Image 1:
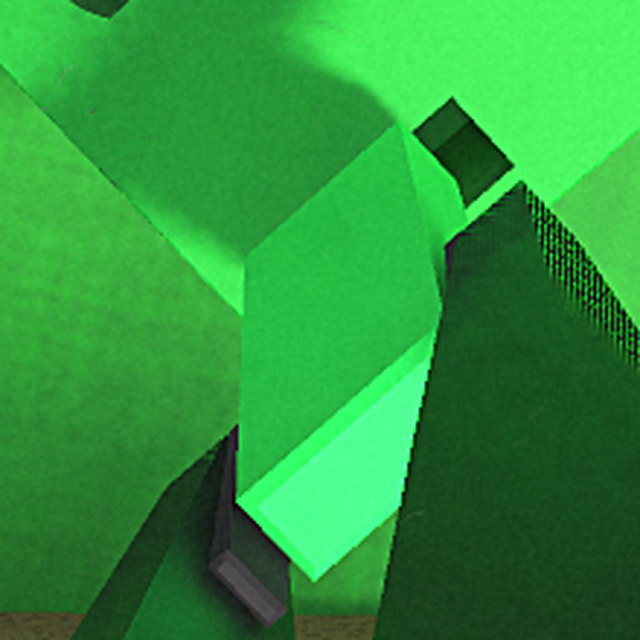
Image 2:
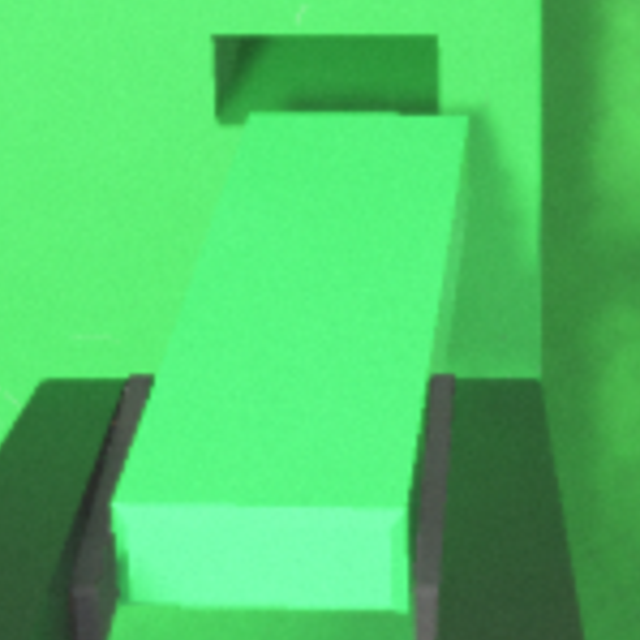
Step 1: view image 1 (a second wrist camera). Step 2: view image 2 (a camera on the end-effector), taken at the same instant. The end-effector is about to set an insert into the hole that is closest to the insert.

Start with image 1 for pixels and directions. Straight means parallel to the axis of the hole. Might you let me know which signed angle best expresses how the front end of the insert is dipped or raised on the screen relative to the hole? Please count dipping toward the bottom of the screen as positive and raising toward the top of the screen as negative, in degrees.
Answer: +2°

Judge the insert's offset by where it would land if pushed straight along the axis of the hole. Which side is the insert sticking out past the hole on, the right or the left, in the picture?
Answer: left
